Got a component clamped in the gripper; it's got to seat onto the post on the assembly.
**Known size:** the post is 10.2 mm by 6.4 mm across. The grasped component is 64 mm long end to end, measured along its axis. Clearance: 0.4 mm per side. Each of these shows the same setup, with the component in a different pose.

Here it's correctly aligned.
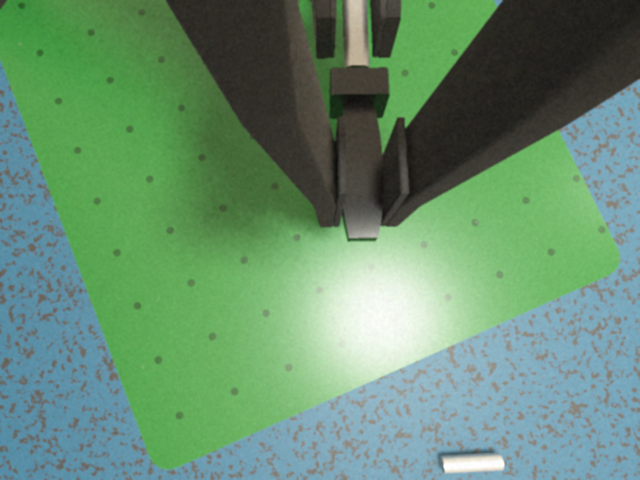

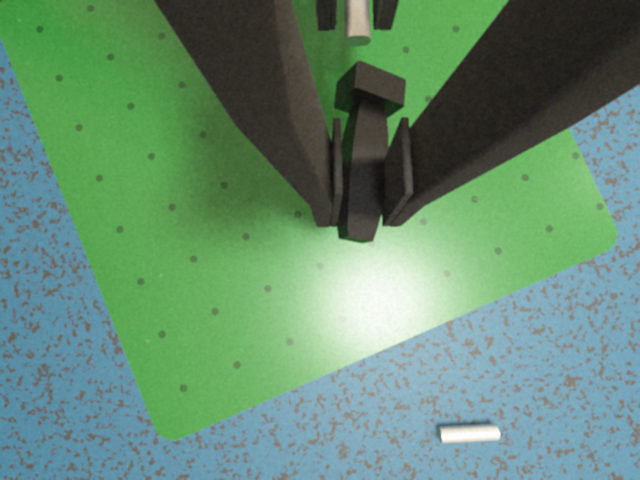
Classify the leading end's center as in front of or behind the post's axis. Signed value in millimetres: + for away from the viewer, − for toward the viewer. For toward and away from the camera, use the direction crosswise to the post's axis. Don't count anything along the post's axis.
+0.9
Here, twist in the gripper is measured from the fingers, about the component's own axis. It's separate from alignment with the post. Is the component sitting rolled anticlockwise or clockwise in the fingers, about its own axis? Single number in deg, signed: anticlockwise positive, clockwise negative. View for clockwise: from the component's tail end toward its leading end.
-25
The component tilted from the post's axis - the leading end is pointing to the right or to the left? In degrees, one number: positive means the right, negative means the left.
+7
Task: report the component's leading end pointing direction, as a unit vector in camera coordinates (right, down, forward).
[0.11, -0.98, 0.17]
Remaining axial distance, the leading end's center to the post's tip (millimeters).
17.3 mm
